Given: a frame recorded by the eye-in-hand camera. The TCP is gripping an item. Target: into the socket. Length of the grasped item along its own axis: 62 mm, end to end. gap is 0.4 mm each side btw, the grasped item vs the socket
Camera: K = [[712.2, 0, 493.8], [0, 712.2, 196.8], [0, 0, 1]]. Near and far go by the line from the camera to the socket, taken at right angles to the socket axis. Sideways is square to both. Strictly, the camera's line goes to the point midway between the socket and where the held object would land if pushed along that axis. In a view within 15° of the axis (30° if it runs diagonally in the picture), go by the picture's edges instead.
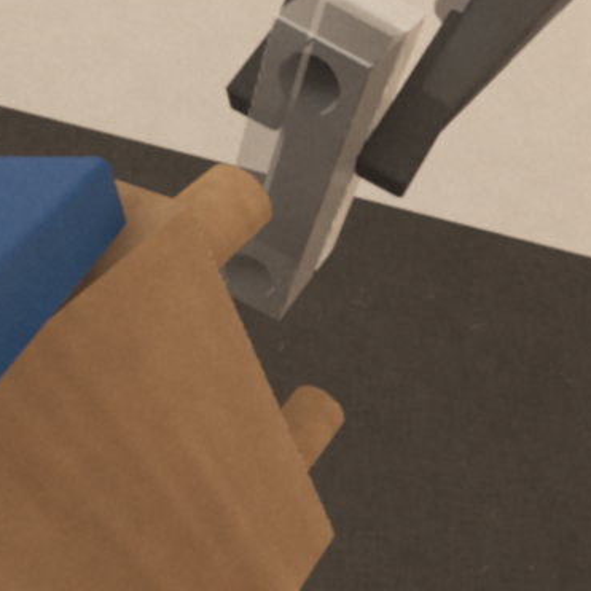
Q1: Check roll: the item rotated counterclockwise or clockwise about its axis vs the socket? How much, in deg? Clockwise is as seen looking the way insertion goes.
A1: 25° counterclockwise
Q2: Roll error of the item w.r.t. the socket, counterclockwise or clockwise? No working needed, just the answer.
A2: counterclockwise
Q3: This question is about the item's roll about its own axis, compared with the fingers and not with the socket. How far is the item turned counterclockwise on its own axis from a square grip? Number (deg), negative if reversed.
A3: -1
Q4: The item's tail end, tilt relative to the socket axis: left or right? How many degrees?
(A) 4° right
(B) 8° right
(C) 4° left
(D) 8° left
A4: C
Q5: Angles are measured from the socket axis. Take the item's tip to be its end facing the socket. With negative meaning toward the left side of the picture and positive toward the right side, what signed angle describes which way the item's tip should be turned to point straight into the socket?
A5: -4°
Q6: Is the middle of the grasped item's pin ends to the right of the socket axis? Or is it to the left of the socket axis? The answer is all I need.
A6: right
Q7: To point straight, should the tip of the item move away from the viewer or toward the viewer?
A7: away
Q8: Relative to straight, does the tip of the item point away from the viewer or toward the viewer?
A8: toward
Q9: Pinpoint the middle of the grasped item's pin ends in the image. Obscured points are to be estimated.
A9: (289, 311)
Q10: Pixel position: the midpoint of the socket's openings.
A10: (275, 190)
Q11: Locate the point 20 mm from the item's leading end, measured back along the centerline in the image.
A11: (178, 434)
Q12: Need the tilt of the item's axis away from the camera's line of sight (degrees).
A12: 65
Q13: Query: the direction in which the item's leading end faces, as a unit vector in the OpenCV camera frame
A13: [0.44, -0.60, 0.67]
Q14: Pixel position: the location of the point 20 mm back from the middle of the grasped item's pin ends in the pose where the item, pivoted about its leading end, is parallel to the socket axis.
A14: (200, 430)
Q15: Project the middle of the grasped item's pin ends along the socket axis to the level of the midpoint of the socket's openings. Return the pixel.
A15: (351, 228)
